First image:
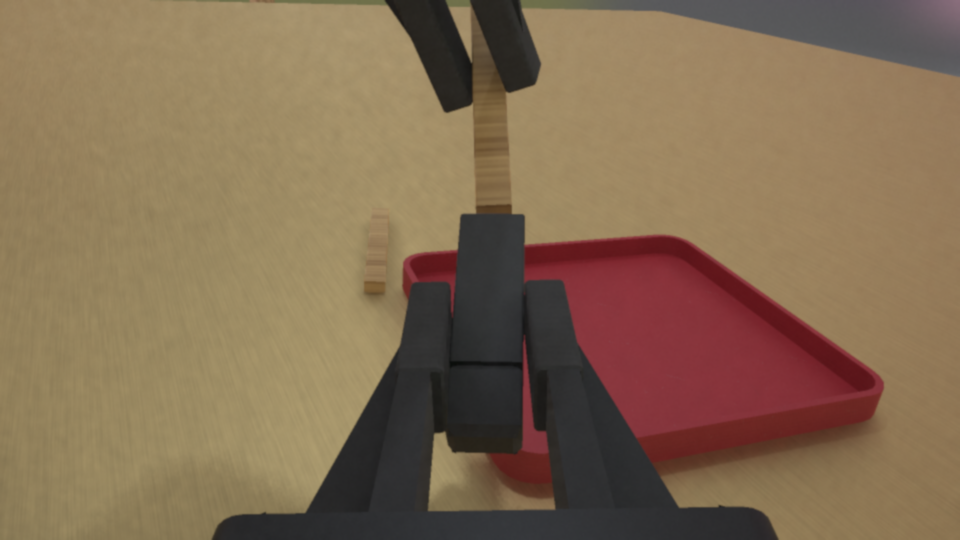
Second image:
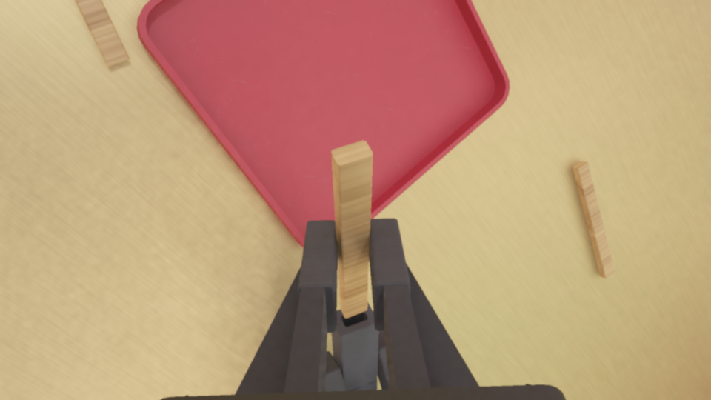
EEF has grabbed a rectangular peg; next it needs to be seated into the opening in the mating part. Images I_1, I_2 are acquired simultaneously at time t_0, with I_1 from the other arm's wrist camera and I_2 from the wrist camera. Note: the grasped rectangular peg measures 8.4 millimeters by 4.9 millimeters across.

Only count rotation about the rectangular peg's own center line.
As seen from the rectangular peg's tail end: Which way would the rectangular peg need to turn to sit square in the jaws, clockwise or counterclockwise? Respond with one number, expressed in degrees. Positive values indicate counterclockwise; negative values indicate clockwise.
-21
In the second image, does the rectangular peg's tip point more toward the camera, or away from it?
Away
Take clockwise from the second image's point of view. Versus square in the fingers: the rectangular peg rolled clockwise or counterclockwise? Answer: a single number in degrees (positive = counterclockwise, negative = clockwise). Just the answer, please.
21
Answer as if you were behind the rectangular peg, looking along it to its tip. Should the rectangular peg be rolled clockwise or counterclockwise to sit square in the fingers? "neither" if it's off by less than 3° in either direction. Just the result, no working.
Clockwise
